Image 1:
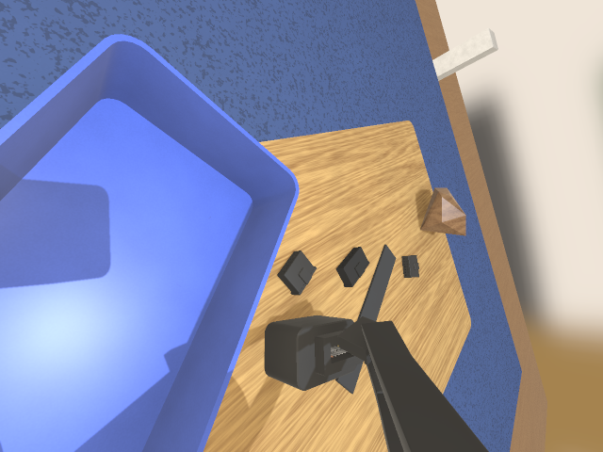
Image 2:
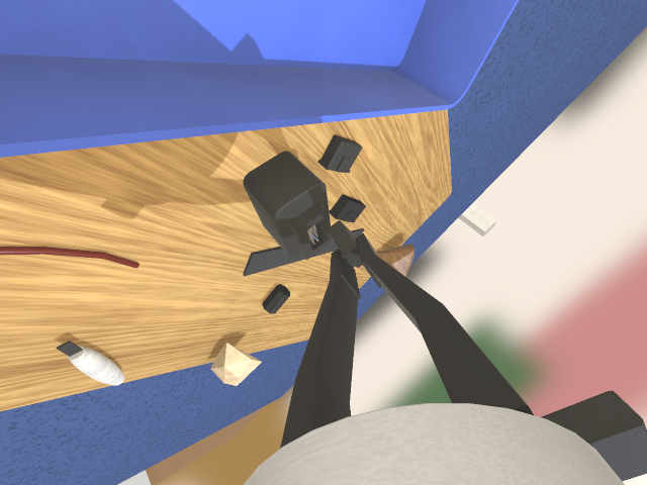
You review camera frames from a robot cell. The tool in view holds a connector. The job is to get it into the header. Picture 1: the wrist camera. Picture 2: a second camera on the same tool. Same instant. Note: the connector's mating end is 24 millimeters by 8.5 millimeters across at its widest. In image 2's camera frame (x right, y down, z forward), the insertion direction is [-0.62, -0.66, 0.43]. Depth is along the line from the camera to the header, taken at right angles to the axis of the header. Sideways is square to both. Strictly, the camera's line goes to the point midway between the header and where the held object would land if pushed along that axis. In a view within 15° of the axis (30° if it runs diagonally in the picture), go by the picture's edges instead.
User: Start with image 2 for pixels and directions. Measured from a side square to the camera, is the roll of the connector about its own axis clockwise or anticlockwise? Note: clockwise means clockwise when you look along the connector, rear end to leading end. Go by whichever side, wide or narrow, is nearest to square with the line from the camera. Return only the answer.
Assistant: anticlockwise
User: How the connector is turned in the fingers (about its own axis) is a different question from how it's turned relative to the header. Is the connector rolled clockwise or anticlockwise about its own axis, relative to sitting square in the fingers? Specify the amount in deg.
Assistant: 1 degree clockwise
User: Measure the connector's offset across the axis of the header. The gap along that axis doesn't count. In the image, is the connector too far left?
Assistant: No
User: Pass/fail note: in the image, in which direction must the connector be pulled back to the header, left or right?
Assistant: Left
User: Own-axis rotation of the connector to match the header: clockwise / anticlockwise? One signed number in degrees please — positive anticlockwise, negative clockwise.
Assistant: -22
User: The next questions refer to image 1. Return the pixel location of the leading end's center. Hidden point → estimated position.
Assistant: (351, 331)
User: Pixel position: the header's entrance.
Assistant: (344, 351)
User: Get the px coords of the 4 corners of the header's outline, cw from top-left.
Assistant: (330, 347), (356, 340), (356, 355), (331, 363)
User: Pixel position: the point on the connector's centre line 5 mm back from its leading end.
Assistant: (358, 334)
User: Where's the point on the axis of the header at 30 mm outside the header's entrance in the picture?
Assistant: (388, 361)
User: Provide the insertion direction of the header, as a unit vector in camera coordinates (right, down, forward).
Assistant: [-0.67, 0.15, 0.73]
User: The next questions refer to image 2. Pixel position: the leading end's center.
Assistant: (341, 231)
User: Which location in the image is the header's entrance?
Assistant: (316, 236)
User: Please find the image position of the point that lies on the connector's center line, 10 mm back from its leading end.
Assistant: (349, 244)
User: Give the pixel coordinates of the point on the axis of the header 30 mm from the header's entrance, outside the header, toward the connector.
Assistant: (350, 272)
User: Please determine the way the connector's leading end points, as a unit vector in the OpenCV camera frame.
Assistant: [-0.42, -0.78, 0.47]
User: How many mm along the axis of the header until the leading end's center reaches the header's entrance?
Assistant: 7.3 mm
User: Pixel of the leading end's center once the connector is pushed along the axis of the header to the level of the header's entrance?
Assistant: (333, 223)
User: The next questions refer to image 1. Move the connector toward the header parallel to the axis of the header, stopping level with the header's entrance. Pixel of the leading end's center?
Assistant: (341, 329)
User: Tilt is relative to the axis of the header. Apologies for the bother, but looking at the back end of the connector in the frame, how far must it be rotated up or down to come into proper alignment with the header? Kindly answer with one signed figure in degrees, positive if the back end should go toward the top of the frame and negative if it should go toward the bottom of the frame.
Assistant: +13°
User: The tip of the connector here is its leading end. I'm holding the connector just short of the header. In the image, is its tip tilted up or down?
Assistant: Up
